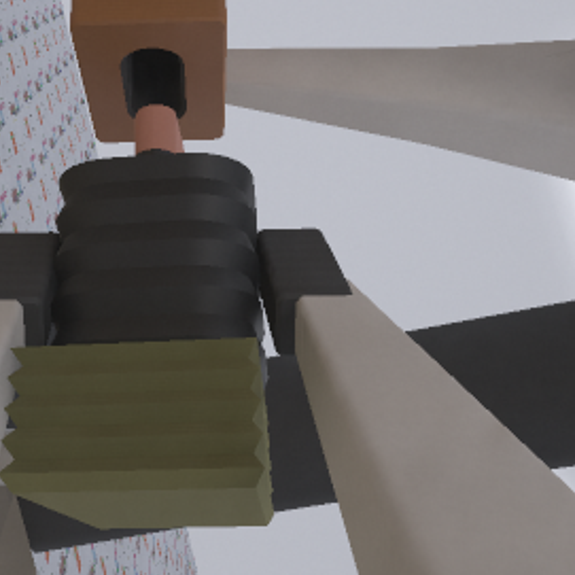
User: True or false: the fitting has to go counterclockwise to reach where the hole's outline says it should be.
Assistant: False.
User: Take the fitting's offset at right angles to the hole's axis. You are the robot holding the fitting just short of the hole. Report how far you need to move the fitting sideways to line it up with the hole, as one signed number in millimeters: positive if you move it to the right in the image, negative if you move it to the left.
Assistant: -0.9 mm
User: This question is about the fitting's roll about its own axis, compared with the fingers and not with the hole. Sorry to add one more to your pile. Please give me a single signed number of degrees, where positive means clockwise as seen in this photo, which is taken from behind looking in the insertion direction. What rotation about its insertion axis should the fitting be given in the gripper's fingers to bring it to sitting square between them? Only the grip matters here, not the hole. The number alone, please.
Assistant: 8
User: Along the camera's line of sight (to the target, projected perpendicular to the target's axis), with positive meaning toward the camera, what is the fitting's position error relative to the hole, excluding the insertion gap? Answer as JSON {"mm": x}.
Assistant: {"mm": -1.7}
